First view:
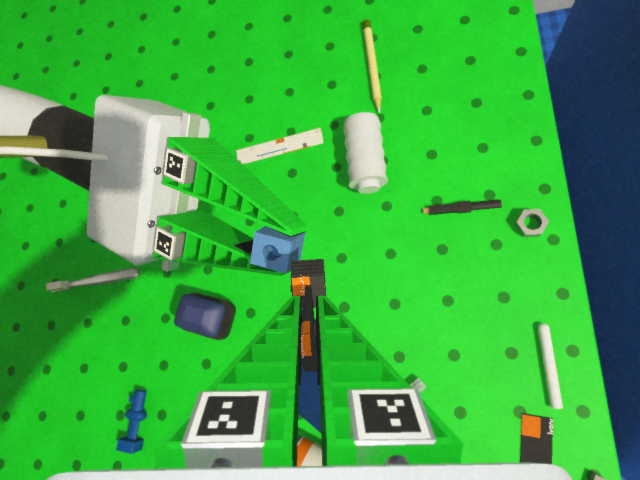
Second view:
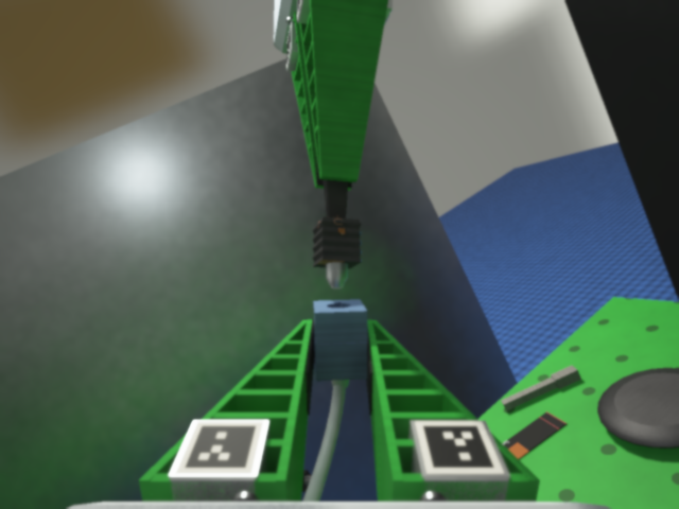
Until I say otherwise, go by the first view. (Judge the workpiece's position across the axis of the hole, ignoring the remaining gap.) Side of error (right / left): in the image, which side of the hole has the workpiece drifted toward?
Right
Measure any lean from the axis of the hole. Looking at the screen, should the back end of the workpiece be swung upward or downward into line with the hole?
upward
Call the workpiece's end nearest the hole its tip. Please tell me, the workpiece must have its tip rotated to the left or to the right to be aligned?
To the right.
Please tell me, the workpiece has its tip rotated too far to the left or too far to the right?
Too far to the left.
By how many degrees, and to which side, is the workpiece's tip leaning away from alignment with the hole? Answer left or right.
17 degrees, left
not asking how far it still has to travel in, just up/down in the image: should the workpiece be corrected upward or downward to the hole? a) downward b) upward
b
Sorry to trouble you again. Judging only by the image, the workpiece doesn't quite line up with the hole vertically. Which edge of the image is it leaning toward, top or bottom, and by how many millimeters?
Bottom, 5.1 mm
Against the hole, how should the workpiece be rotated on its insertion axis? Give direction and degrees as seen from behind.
Clockwise 14°
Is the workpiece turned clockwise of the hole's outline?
No.
